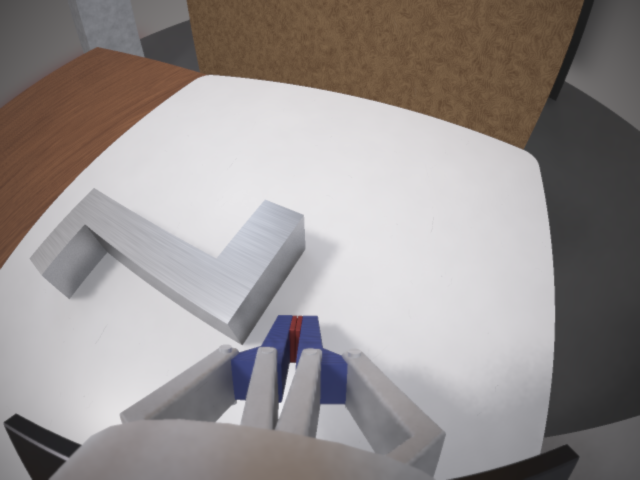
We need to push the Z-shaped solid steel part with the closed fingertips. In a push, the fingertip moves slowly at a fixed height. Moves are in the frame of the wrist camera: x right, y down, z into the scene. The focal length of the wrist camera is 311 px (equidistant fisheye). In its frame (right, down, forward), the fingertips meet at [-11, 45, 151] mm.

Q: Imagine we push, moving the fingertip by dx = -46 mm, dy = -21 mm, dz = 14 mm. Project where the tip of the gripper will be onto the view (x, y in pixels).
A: [217, 285]

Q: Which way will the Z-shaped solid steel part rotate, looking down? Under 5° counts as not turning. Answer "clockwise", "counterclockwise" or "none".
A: none
